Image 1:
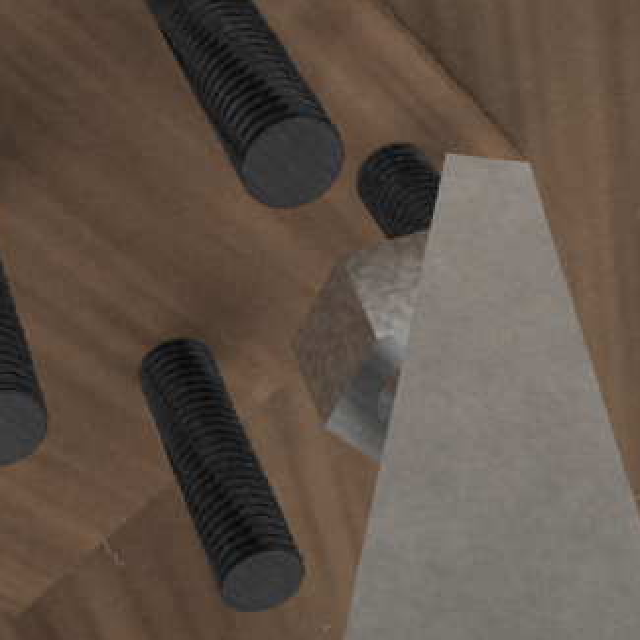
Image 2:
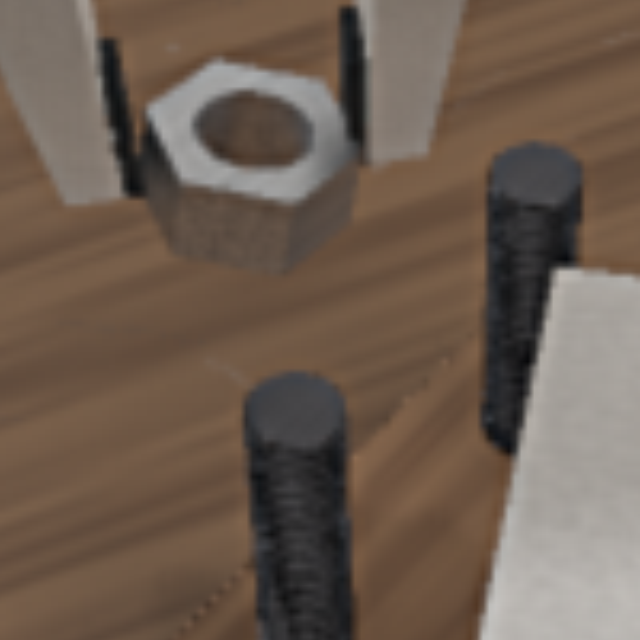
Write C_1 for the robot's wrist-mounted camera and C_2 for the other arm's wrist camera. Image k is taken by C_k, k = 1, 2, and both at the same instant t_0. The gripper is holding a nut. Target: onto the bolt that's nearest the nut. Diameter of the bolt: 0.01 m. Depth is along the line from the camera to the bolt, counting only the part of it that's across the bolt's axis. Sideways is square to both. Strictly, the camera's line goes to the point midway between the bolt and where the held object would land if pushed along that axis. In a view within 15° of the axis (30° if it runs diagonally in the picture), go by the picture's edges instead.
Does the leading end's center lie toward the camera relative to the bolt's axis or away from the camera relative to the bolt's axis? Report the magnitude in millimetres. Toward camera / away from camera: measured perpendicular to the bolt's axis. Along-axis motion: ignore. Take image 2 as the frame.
Toward, 0.3 mm
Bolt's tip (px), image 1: (294, 165)
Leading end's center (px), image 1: (404, 305)
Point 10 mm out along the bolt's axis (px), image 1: (331, 227)
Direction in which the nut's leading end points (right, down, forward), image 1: [-0.36, -0.70, 0.61]
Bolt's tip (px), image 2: (294, 407)
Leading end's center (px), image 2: (242, 205)
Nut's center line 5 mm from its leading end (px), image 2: (249, 161)
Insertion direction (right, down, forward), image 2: [-0.05, 0.69, 0.73]
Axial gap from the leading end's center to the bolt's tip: 26.0 mm
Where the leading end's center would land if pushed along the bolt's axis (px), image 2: (256, 412)
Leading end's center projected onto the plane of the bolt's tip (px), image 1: (297, 130)
